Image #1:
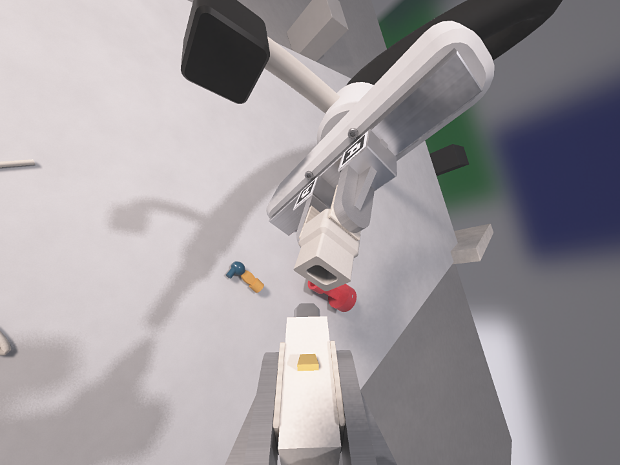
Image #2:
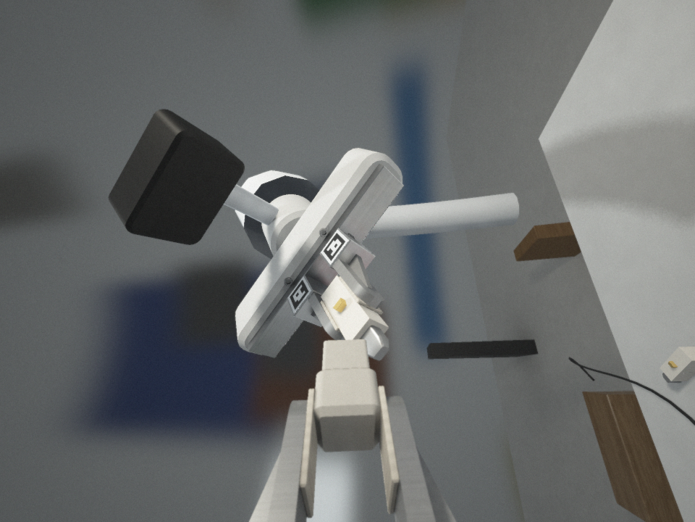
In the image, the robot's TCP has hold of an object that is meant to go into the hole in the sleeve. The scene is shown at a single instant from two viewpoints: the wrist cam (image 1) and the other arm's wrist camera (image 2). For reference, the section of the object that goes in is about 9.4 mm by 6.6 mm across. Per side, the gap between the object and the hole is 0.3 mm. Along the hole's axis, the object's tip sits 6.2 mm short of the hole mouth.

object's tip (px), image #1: [306, 307]
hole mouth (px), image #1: [321, 275]
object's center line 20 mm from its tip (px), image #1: [307, 357]
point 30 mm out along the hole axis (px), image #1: [299, 367]
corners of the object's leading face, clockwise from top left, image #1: [298, 303], [314, 302], [314, 310], [298, 311]
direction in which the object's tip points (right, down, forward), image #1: [-0.03, -0.50, 0.86]
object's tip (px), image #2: [381, 353]
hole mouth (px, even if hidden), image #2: [345, 357]
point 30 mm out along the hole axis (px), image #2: [343, 301]
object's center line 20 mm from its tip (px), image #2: [358, 319]
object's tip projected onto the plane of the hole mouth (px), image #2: [384, 367]
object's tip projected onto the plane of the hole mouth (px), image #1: [310, 293]
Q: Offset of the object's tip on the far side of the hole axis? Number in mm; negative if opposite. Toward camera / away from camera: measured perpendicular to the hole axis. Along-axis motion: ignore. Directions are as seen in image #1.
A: 14.0
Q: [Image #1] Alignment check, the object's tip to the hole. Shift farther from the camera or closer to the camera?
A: closer
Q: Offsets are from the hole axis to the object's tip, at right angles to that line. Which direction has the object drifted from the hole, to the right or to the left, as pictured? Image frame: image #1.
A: It has drifted to the left.
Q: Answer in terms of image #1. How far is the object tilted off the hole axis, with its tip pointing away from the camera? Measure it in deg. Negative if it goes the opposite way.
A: 18
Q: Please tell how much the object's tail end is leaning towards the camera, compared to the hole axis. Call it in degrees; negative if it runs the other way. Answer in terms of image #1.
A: 18
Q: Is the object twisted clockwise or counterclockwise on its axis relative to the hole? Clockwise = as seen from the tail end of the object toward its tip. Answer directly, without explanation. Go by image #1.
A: counterclockwise
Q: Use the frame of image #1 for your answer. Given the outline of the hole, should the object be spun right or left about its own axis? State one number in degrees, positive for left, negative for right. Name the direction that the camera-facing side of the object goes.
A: -42
